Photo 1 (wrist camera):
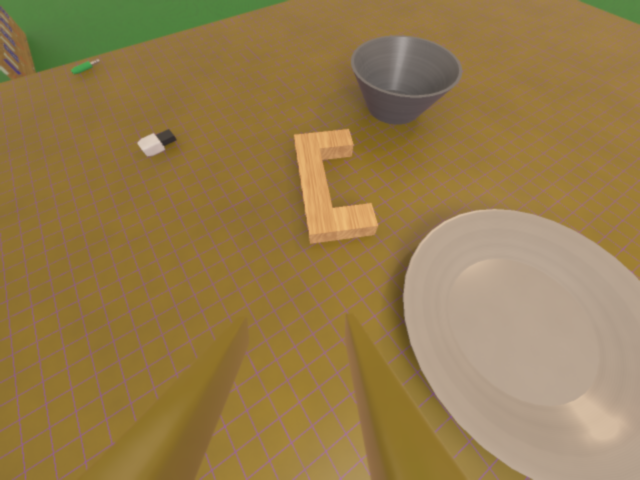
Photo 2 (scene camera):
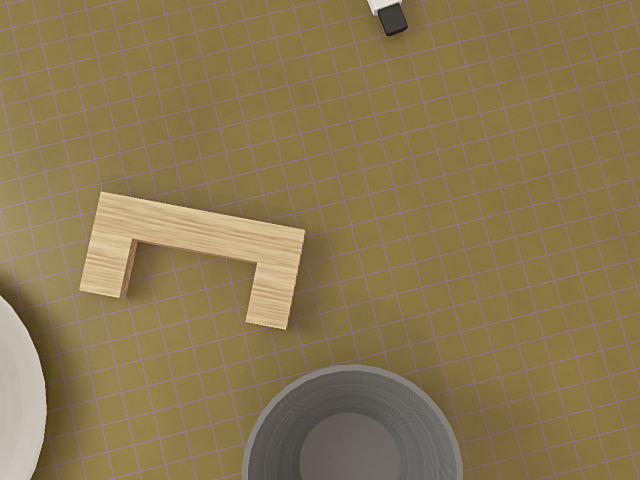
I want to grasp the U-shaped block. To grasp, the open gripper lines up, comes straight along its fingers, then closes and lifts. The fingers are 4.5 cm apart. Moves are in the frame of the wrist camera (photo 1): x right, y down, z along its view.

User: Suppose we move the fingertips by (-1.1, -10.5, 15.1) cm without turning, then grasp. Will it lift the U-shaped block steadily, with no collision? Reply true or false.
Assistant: false

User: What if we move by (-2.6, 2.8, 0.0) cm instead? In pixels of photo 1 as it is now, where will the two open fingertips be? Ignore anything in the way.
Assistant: (191, 389) and (288, 386)

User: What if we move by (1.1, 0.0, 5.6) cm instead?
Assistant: (286, 300) and (352, 299)

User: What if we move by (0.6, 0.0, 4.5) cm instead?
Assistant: (276, 304) and (346, 303)

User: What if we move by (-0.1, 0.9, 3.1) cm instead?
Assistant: (261, 325) and (338, 323)

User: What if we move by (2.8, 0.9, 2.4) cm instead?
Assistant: (309, 331) and (389, 329)

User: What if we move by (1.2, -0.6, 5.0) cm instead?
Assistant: (287, 294) and (355, 292)

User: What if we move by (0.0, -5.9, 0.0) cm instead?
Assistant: (248, 201) and (344, 200)

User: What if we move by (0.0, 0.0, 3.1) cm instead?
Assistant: (263, 311) and (340, 309)
